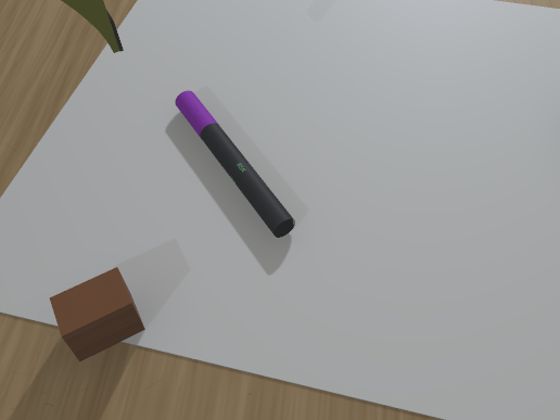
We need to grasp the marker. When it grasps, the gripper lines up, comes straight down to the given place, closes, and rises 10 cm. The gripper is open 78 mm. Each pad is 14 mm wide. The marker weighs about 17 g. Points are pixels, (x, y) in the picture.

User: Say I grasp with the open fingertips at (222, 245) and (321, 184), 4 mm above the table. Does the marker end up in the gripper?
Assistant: Yes
